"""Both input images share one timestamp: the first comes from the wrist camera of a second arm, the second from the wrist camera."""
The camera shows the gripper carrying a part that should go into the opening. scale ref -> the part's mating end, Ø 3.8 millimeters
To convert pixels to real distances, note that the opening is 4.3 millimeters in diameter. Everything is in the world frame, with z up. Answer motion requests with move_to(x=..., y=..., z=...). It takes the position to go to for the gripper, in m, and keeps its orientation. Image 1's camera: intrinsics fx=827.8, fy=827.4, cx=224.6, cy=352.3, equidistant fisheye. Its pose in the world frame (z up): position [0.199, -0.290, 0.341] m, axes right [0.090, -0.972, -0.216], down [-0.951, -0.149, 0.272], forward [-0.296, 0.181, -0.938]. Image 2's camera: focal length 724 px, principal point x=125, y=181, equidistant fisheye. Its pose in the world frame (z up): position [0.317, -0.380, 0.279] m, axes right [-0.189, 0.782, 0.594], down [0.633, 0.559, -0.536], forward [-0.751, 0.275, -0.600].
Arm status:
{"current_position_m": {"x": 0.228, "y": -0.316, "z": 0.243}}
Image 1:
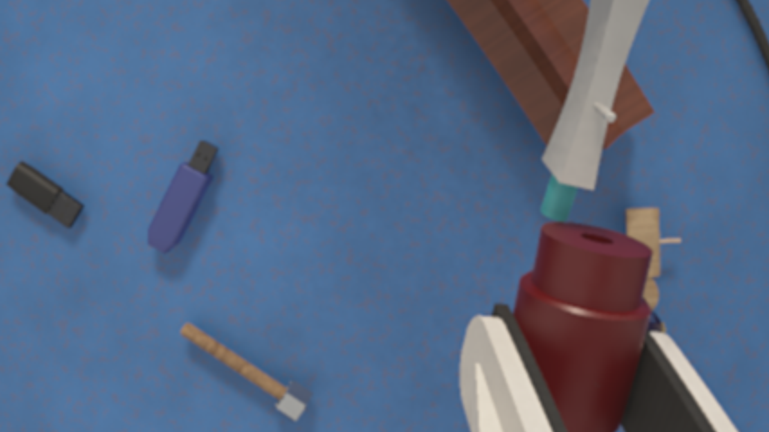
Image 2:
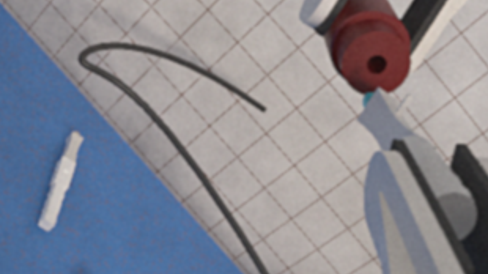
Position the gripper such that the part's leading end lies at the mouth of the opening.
move_to(x=0.227, y=-0.321, z=0.249)
